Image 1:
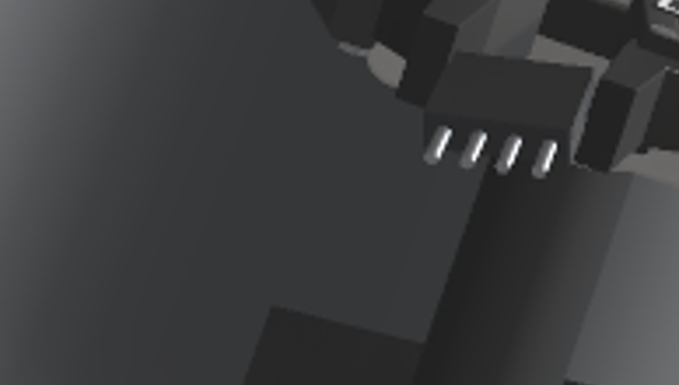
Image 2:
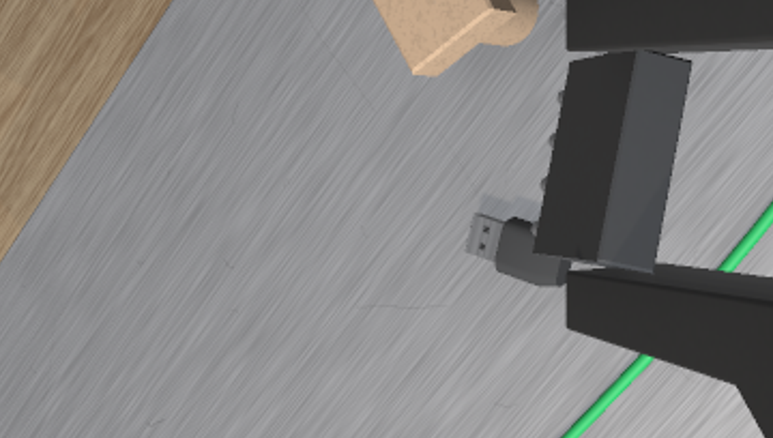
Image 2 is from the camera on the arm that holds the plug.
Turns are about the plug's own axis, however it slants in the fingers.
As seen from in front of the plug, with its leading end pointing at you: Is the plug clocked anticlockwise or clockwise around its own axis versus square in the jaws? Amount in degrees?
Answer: anticlockwise, 13°
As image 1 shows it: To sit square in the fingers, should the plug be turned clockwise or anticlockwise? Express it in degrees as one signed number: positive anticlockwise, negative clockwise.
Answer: -13
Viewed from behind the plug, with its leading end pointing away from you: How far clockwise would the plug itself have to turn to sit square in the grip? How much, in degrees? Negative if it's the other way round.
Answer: -13
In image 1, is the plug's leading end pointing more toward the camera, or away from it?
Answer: toward
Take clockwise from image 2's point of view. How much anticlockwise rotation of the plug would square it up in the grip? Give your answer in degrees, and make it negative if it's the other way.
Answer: 13
